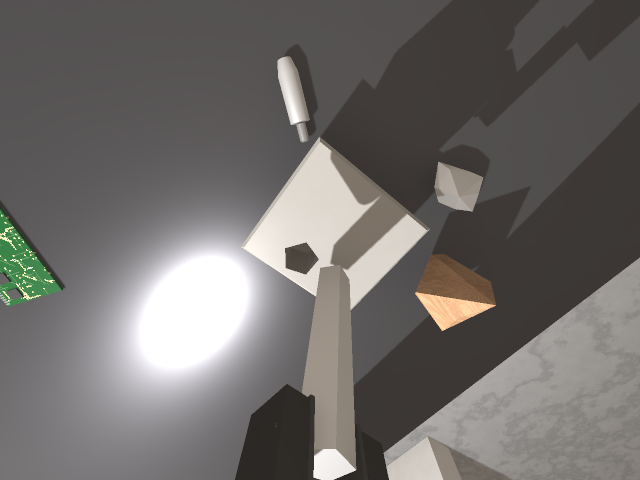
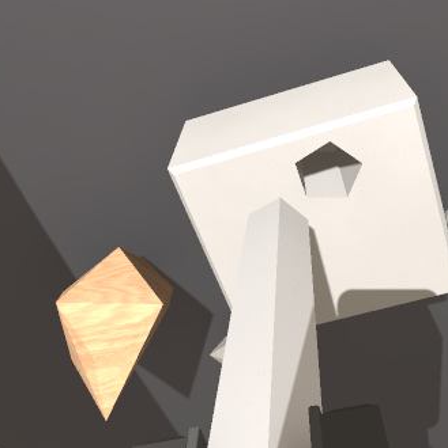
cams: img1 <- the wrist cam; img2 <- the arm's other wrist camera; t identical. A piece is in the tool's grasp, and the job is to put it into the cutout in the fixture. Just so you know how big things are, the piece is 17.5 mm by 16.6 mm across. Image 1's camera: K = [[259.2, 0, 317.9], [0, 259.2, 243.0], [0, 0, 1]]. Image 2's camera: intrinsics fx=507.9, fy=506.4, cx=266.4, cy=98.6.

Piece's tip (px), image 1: [332, 277]
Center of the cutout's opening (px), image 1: [300, 258]
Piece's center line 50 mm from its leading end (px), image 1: [327, 353]
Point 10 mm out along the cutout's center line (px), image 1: [299, 266]
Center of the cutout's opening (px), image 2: [328, 173]
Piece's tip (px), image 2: [277, 225]
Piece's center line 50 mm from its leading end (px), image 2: [271, 347]
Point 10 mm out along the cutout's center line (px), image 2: [332, 190]
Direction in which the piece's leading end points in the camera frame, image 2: [0.05, -0.24, 0.97]
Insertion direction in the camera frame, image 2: [0.00, -0.36, 0.93]
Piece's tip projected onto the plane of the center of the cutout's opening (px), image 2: [277, 205]
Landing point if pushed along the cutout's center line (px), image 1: [331, 268]
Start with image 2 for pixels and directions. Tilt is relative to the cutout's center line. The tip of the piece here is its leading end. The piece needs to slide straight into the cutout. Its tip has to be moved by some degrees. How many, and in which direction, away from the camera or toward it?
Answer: 8 degrees, toward the camera.
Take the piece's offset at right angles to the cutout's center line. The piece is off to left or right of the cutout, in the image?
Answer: Left
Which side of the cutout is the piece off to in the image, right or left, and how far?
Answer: Left, 17 mm
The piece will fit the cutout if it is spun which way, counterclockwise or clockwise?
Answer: counterclockwise
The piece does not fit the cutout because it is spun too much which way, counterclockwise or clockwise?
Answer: clockwise
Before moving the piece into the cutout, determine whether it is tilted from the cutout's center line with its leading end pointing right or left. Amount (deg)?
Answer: Right, 1°
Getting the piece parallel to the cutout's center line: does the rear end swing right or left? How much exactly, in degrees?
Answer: Right, 1°
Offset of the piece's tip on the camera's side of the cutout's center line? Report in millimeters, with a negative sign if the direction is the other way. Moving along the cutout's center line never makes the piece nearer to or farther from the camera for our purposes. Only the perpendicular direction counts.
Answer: -9
